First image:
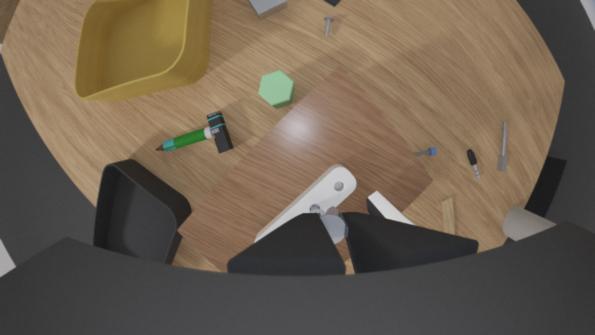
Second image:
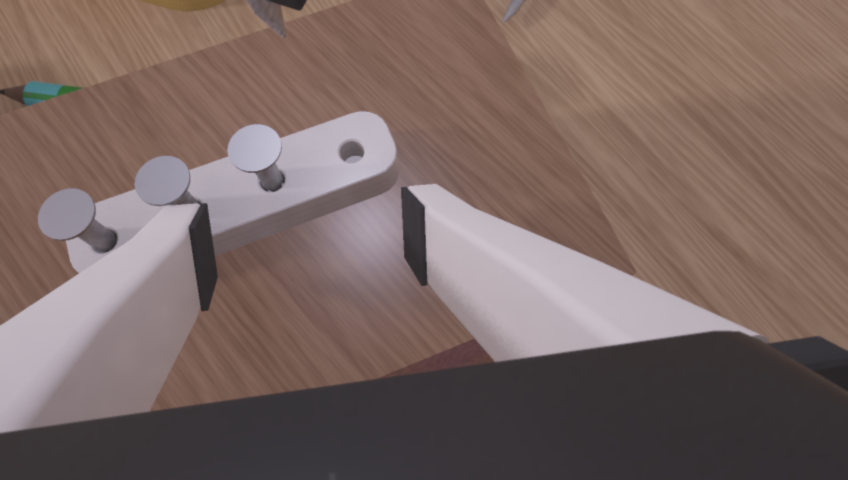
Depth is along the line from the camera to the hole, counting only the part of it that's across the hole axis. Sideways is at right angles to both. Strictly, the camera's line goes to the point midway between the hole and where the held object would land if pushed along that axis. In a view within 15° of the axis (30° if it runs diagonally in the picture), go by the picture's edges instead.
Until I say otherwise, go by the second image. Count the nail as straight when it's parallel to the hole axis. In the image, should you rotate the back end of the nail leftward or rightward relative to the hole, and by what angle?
Rightward, 9.3°
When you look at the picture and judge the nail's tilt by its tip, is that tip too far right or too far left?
The tip is too far right.
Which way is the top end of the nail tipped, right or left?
It's tipped left.
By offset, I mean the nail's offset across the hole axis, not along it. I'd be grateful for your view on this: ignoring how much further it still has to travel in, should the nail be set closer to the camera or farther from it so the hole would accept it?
closer
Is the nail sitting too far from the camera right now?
Yes
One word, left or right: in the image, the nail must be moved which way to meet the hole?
right
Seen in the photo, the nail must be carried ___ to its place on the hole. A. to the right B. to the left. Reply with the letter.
A
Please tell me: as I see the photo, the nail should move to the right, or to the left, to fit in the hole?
To the right
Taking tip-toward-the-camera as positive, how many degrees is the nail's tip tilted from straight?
7.2 degrees
